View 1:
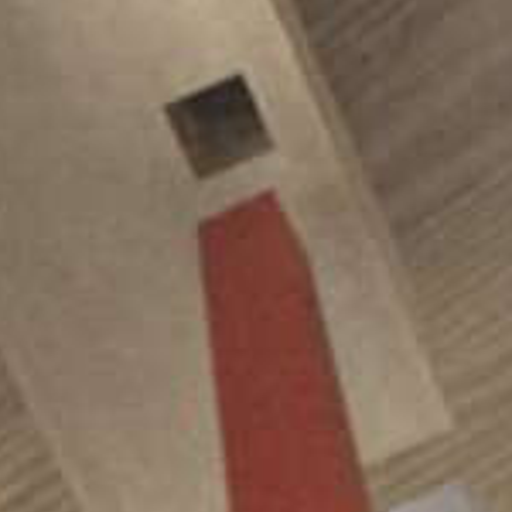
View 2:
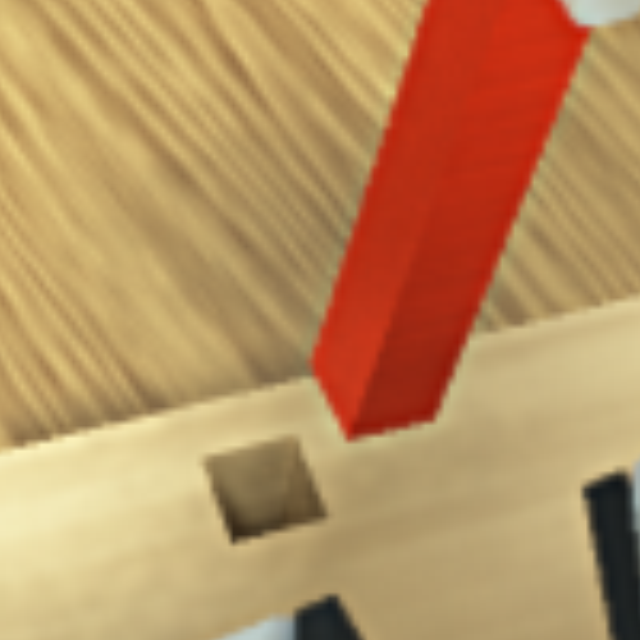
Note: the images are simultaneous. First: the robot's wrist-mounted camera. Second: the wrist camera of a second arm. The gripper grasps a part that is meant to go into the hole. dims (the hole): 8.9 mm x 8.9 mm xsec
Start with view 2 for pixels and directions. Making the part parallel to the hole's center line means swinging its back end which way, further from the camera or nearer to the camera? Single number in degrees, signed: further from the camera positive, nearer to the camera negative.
-4
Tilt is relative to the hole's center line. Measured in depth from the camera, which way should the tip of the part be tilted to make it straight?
Away from the camera
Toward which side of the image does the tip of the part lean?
Left
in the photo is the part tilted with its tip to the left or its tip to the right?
left
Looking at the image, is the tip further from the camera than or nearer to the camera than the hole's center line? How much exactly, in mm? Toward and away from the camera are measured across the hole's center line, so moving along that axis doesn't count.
Further, 4 mm
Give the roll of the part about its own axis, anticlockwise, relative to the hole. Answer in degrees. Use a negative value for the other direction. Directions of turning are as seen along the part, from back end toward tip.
3
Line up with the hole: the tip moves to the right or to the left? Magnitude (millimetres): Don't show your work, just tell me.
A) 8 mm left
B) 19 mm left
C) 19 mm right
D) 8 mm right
A
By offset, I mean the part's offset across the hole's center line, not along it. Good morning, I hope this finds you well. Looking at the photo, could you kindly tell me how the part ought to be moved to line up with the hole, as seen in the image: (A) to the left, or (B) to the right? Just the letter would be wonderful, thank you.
A
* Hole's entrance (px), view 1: (219, 127)
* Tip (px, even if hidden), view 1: (252, 238)
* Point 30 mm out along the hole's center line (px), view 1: (219, 220)
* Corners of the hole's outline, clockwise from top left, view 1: (161, 105), (242, 70), (277, 149), (197, 183)
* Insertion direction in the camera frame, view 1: [0.03, -0.36, 0.93]
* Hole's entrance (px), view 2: (264, 487)
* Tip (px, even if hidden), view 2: (370, 395)
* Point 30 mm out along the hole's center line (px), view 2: (294, 287)
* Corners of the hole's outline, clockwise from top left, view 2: (199, 457), (295, 433), (329, 518), (231, 543)
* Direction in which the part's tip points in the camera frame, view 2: [-0.18, 0.64, 0.75]
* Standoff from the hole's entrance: 12 mm
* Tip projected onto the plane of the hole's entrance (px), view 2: (355, 467)
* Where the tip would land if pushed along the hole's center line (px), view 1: (250, 201)
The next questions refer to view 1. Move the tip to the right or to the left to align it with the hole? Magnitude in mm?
Left, 3 mm
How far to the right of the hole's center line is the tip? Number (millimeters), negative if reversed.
3
